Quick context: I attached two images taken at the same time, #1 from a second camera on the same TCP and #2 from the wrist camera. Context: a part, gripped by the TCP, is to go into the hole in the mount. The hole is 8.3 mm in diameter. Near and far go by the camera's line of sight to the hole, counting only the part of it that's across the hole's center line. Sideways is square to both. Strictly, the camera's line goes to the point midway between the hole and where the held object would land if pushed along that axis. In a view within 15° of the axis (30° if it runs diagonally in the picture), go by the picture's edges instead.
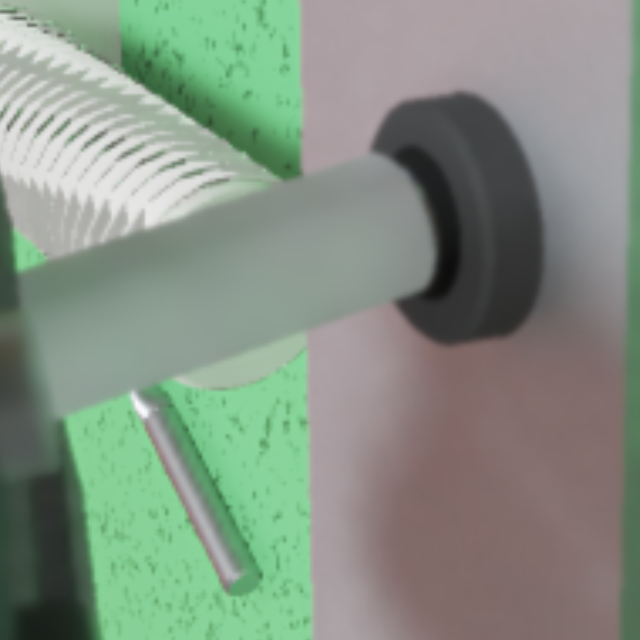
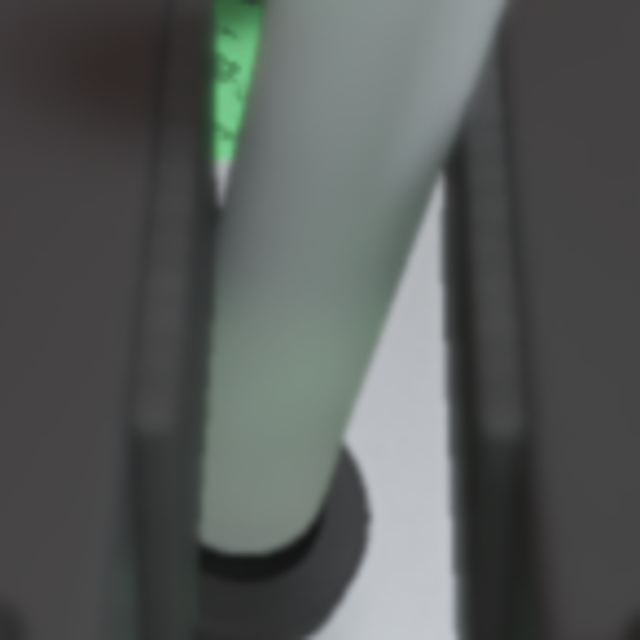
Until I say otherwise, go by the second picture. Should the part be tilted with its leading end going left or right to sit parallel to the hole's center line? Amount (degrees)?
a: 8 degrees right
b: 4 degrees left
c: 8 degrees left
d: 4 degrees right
b
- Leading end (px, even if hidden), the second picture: (241, 478)
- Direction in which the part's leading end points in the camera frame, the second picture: [-0.14, 0.57, 0.81]
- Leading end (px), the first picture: (403, 218)
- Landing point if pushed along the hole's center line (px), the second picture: (238, 485)
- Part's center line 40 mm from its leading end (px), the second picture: (369, 45)
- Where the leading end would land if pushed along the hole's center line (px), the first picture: (414, 216)
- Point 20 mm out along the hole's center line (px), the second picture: (351, 276)
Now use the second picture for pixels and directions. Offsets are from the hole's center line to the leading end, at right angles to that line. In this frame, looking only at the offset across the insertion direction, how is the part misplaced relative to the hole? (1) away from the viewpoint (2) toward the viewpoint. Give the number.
1
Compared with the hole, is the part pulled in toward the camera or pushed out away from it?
Pushed out
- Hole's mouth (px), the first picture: (420, 223)
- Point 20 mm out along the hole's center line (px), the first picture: (61, 280)
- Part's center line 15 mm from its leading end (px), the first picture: (150, 305)
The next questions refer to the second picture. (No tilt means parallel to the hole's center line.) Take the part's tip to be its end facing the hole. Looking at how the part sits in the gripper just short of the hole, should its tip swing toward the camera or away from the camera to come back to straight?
Its tip should swing 8° toward the camera.
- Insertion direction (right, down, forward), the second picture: [-0.26, 0.63, 0.73]
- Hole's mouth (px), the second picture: (237, 498)
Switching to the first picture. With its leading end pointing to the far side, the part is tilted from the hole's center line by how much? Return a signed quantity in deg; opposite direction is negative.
1
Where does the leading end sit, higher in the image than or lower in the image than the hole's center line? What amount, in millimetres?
Higher, 0.4 mm
